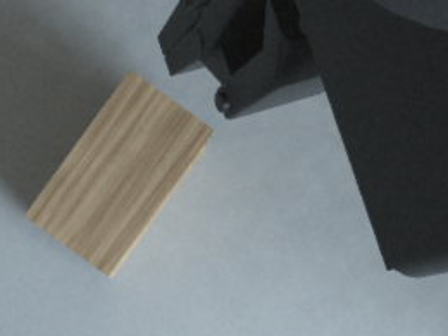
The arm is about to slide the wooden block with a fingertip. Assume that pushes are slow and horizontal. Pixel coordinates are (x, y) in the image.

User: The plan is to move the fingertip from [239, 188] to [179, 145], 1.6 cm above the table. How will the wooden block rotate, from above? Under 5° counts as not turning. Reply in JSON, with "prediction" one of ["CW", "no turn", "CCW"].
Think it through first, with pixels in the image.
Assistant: In the image, it goes mostly left.
The center of mass is at [120, 181].
The push's line passes above the center of mass.
Pushing left, above the center of mass, turns it counterclockwise.
Answer: {"prediction": "CCW"}
